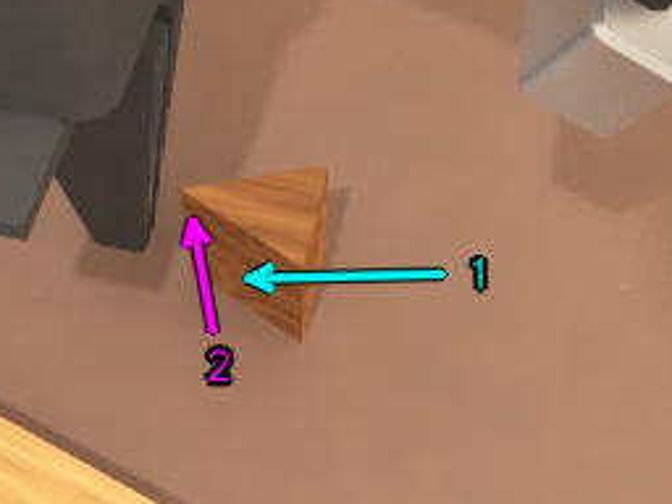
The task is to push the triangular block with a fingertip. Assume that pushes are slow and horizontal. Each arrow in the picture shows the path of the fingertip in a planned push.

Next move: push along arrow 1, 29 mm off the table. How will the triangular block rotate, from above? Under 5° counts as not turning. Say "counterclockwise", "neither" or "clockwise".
clockwise
